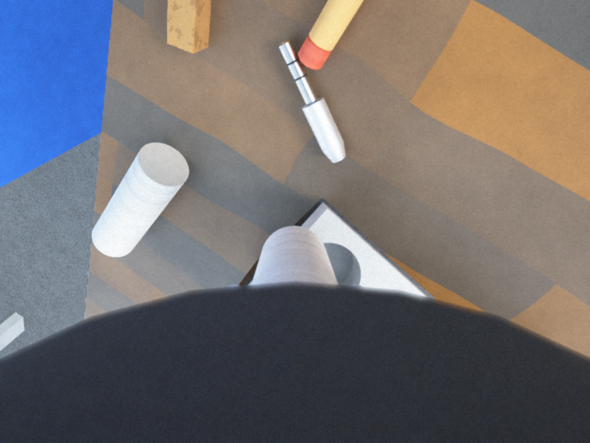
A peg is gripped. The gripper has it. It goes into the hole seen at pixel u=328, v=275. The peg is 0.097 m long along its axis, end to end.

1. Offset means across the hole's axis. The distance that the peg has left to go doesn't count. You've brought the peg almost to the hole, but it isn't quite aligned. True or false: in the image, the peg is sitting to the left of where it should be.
True
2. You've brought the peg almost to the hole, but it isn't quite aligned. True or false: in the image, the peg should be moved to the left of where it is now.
False
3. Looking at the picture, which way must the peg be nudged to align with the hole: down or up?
Down
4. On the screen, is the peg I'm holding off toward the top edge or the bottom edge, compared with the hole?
top
